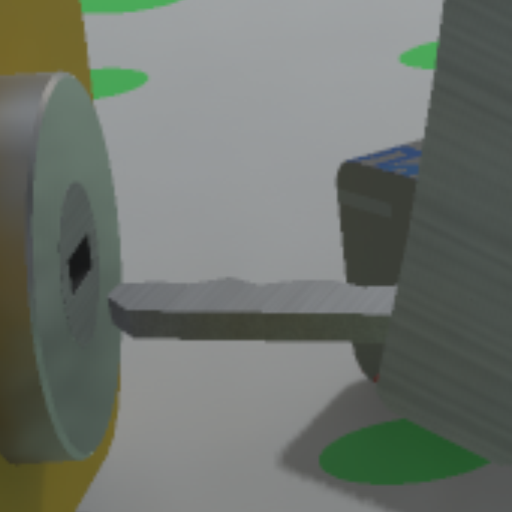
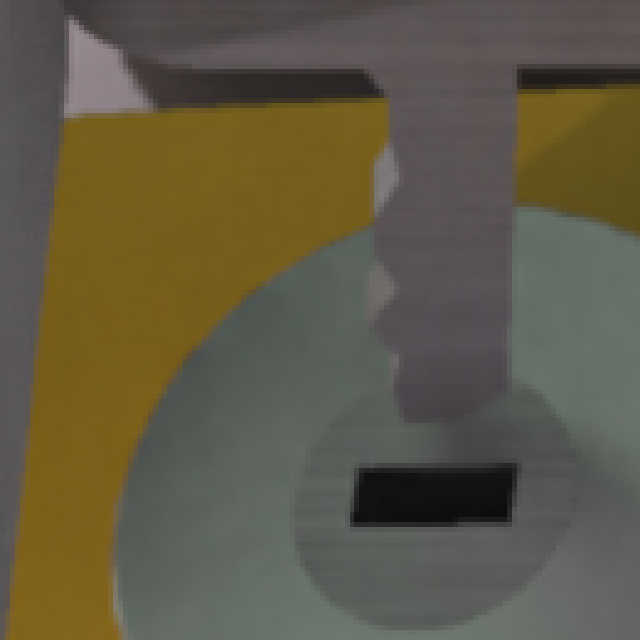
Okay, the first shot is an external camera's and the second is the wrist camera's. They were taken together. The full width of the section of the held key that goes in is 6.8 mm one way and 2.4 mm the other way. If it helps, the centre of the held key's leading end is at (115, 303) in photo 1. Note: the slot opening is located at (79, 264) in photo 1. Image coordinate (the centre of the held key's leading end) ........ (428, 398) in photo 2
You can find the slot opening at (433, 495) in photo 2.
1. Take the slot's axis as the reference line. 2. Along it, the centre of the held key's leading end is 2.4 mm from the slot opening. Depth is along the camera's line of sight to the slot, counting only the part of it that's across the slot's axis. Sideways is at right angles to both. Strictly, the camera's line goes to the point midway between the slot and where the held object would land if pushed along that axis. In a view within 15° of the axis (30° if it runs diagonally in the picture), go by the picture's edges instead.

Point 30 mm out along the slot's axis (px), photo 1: (465, 237)
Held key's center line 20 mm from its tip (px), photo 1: (350, 307)
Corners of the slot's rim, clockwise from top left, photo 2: (358, 466), (519, 463), (511, 525), (348, 527)
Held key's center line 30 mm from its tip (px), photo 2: (425, 26)
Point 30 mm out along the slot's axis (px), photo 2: (201, 120)
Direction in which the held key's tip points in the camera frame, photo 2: [0.01, 0.56, 0.83]
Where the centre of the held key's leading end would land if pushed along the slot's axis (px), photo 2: (444, 426)
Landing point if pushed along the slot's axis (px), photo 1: (84, 306)
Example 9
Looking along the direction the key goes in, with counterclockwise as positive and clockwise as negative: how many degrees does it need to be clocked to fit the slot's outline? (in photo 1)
-8°
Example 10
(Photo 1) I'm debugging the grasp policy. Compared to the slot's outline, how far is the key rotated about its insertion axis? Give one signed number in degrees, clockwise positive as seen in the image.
-8°
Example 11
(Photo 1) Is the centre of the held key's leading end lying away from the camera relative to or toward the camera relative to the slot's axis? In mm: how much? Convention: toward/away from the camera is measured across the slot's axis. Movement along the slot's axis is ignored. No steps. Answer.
Away, 1 mm
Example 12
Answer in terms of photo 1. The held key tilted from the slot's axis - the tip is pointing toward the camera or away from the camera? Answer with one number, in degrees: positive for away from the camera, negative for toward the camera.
17
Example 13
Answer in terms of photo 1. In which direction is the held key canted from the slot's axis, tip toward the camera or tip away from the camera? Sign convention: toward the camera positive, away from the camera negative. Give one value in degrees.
-17
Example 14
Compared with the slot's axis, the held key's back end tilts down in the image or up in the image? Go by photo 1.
Down
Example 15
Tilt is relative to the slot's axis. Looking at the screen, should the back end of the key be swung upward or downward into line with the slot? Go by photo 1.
upward
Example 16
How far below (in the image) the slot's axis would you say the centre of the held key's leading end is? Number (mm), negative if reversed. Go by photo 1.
3
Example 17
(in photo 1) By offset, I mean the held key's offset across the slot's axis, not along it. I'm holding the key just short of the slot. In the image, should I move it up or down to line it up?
up
